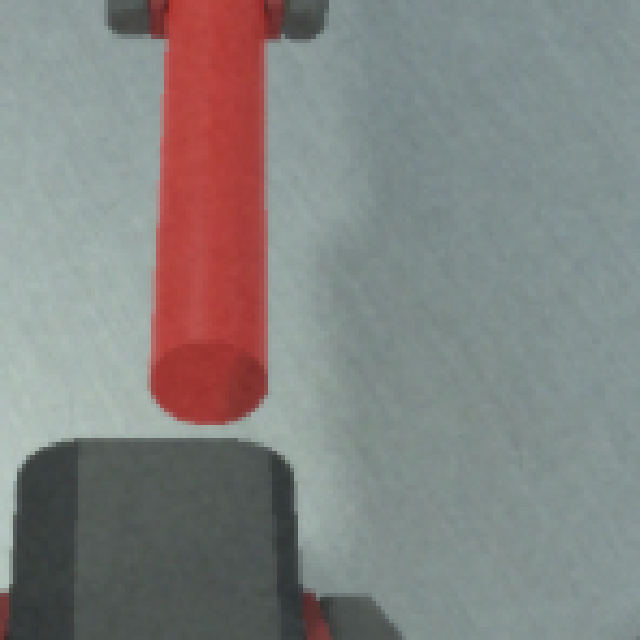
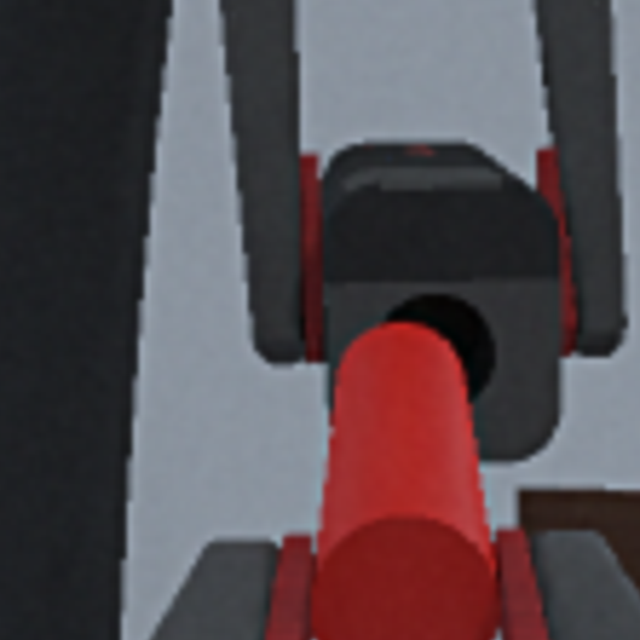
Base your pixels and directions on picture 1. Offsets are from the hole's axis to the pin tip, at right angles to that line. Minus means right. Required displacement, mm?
4 mm

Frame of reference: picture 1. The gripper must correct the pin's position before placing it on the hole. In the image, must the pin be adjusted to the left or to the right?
To the left

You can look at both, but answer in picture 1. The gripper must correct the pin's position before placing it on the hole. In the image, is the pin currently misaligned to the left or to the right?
To the right

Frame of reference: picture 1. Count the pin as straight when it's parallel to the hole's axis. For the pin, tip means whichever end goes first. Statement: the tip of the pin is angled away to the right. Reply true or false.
false

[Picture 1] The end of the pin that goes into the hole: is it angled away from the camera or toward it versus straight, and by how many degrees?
Toward the camera, 2°

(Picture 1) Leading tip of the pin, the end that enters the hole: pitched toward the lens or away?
Toward the lens
